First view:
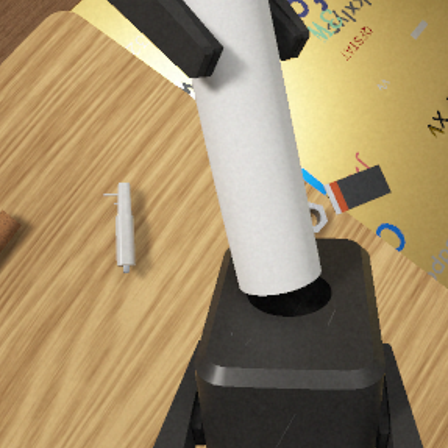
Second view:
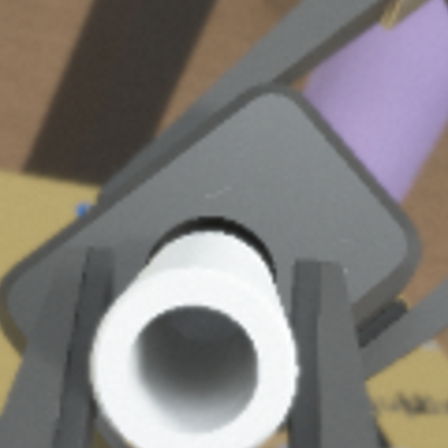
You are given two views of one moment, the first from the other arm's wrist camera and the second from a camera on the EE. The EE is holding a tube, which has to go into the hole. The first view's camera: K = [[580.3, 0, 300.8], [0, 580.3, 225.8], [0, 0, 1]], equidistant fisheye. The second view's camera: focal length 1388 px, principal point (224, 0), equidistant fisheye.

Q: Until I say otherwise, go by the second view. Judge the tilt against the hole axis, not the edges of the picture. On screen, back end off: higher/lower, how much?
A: Lower, 15°

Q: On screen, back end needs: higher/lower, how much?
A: Higher, 15°

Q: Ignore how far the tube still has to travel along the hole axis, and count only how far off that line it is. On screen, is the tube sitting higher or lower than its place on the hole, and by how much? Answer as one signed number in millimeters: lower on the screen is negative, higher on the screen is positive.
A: -2.9 mm

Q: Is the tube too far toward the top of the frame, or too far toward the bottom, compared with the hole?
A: Too far toward the bottom
